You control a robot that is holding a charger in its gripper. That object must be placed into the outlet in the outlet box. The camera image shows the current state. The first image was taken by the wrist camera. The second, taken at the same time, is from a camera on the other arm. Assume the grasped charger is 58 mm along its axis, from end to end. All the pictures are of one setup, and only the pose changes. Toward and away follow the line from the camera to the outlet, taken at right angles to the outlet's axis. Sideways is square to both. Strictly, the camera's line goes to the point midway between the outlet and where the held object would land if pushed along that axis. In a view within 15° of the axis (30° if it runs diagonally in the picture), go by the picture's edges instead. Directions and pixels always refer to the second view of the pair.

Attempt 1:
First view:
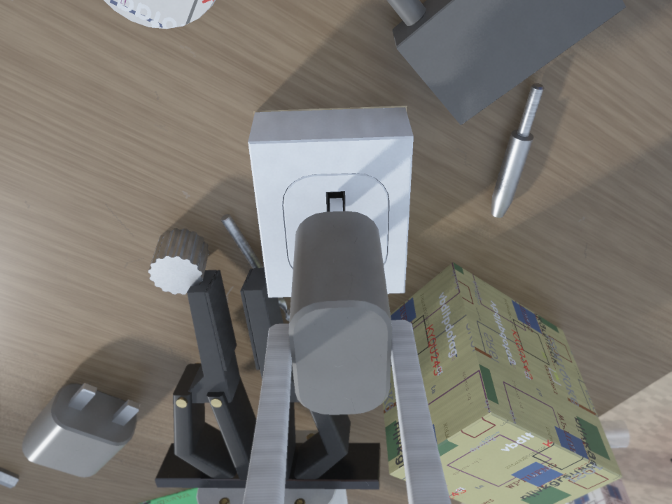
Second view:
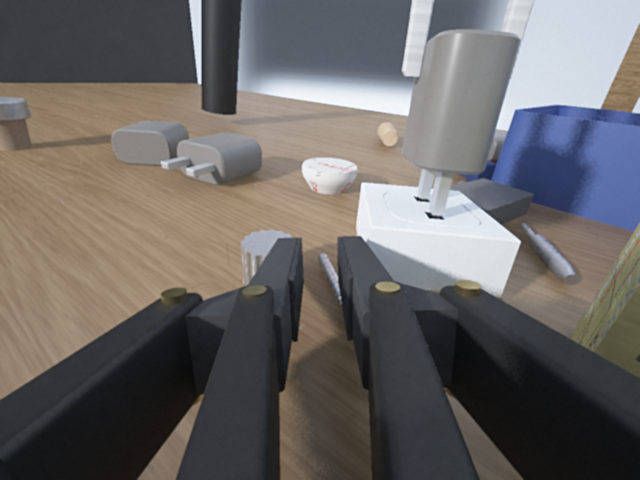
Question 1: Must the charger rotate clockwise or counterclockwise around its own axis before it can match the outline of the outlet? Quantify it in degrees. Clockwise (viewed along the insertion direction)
0 degrees
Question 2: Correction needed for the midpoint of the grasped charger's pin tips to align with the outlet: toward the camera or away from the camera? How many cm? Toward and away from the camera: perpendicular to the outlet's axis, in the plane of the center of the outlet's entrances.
Away, 0.05 cm
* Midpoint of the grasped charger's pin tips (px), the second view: (428, 205)
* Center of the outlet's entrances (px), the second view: (427, 206)

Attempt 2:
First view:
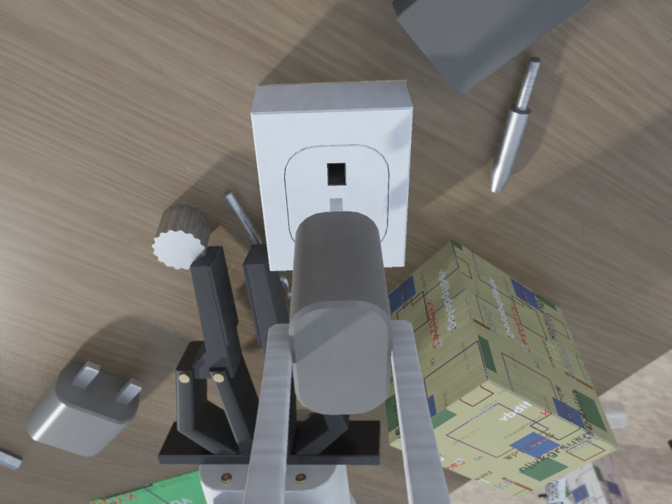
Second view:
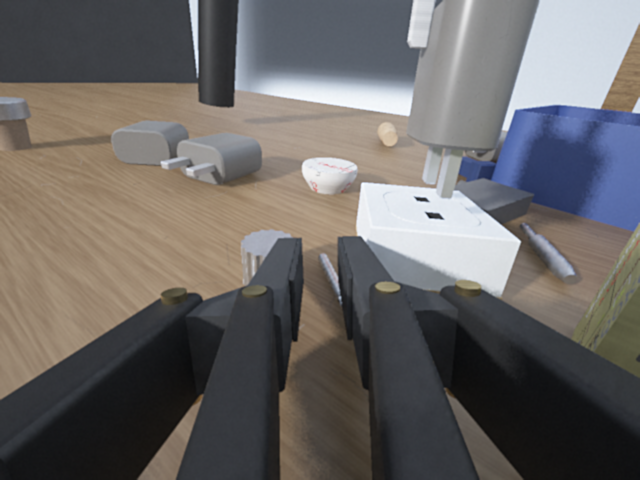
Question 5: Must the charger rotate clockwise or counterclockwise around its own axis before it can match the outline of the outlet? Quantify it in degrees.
0 degrees
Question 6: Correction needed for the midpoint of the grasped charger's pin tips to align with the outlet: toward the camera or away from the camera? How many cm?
Away, 0.62 cm
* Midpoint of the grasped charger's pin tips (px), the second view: (435, 188)
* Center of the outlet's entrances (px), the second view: (427, 206)

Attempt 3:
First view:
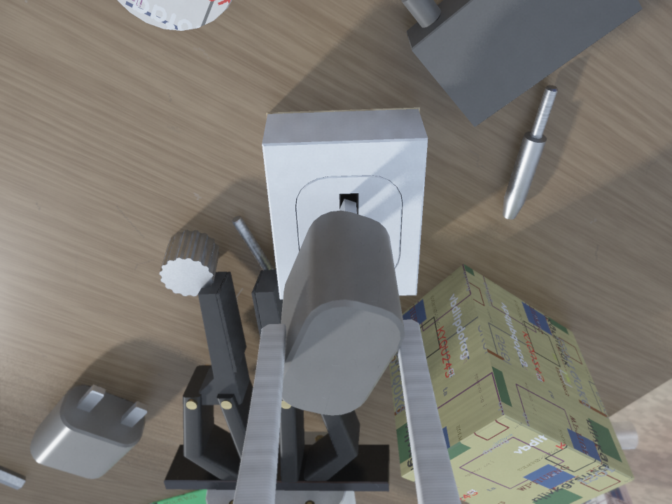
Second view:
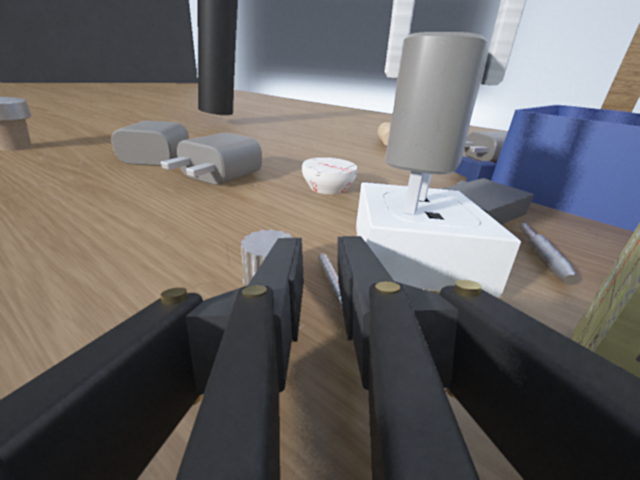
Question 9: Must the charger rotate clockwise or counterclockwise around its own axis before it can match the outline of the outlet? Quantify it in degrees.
Counterclockwise, 23 degrees
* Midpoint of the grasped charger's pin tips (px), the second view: (415, 205)
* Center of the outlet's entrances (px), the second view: (427, 206)

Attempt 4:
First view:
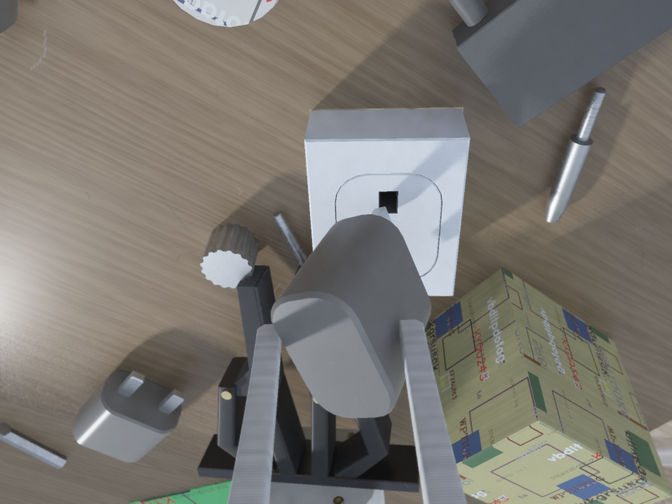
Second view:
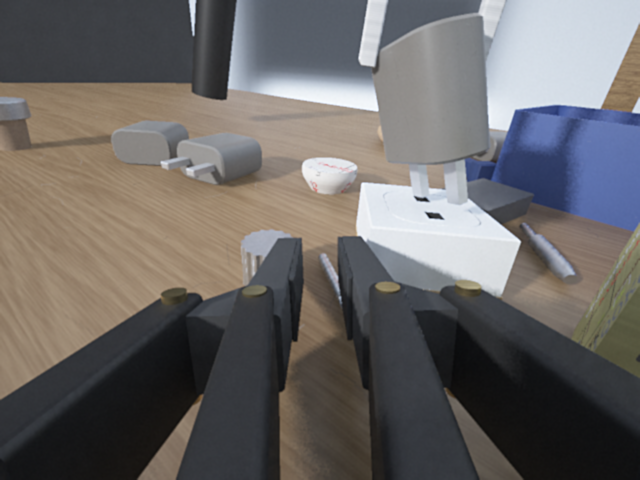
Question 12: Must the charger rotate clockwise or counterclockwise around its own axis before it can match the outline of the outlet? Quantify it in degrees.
Clockwise, 24 degrees
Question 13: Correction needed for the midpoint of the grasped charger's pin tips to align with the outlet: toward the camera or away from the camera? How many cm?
Away, 0.14 cm
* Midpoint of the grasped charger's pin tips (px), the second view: (438, 199)
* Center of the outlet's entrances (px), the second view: (427, 206)

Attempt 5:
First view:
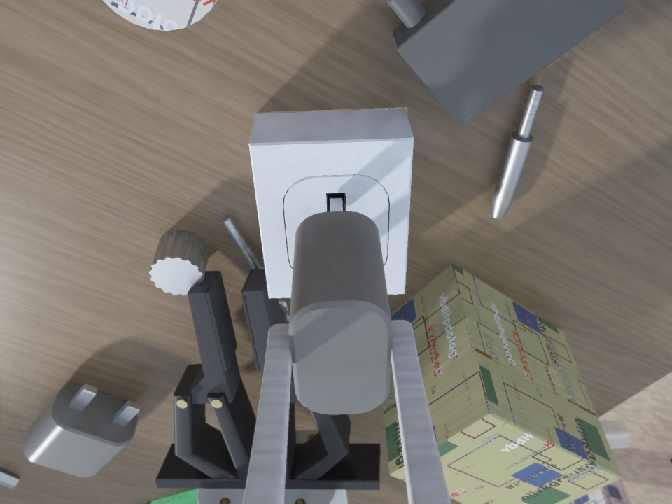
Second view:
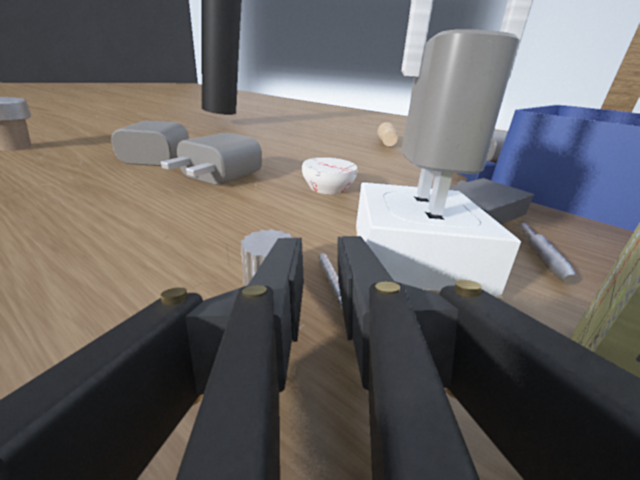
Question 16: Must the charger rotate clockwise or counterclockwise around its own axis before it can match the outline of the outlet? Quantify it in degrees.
0 degrees
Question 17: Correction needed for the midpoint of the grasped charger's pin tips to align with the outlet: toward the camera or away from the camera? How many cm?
0.00 cm
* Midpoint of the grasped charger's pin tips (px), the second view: (428, 204)
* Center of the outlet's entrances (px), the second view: (427, 206)
